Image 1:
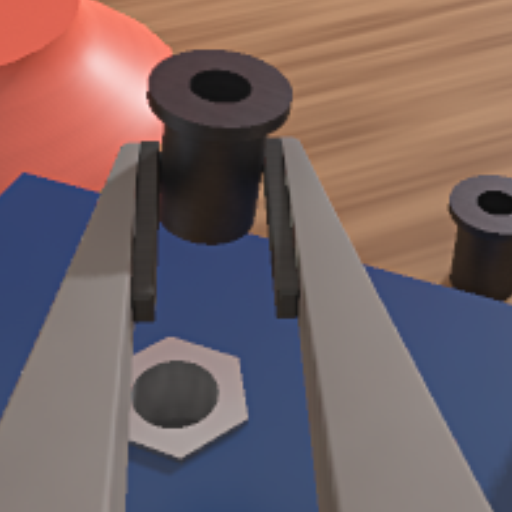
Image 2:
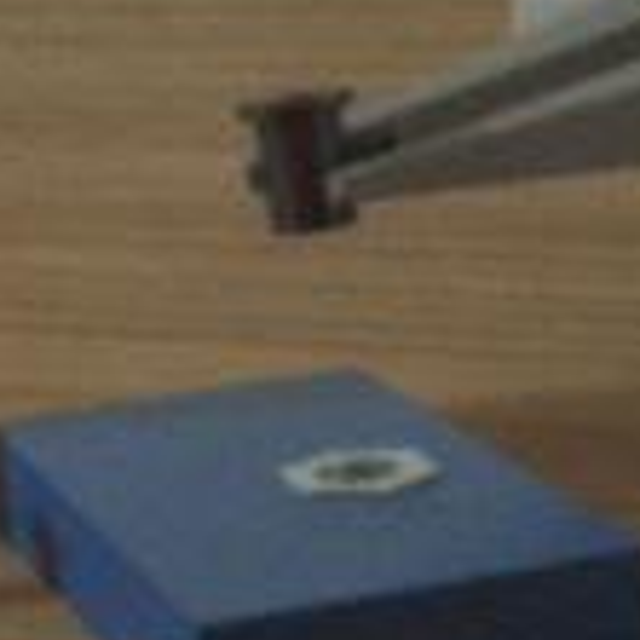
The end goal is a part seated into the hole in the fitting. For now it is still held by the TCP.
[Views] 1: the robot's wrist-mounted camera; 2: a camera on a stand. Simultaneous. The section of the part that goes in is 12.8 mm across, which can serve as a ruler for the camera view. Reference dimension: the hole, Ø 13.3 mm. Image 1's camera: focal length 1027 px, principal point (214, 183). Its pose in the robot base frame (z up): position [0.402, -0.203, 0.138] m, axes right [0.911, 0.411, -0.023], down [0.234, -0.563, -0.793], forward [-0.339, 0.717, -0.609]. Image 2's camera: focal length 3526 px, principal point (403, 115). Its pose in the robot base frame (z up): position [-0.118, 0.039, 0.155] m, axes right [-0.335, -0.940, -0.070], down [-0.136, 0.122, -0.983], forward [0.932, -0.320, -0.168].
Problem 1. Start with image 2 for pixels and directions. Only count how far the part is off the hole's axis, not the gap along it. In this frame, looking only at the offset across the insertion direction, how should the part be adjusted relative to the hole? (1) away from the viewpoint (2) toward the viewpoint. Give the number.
2

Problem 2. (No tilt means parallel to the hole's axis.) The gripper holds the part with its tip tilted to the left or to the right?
The tip is tilted to the right.

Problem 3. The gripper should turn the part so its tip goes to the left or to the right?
So the tip goes to the left.

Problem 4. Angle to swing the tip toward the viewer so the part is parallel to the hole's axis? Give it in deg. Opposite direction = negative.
-5

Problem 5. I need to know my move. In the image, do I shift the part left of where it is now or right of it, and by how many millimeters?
Right of it, 4 mm

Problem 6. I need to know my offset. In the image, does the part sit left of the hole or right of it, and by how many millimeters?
Left of it, 4 mm

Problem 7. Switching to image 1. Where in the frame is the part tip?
(206, 212)

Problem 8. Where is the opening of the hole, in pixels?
(174, 393)

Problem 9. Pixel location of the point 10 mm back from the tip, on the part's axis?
(213, 150)

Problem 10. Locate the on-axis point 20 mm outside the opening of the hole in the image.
(168, 297)

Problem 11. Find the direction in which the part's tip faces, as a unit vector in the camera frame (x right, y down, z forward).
[-0.09, 0.79, 0.60]

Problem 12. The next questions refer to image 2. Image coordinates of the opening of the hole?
(359, 470)

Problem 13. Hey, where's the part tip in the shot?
(315, 229)

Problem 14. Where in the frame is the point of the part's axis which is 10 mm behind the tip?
(304, 160)

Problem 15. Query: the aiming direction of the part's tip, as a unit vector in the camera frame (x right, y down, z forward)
[0.15, 0.98, 0.09]

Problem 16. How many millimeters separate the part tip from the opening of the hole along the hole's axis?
35 mm

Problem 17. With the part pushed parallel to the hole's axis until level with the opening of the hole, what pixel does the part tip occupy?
(333, 464)

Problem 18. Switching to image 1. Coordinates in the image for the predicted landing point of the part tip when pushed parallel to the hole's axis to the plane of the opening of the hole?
(212, 393)

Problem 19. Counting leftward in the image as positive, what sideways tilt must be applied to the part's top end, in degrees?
7°

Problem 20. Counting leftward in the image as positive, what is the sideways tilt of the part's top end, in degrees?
-7°
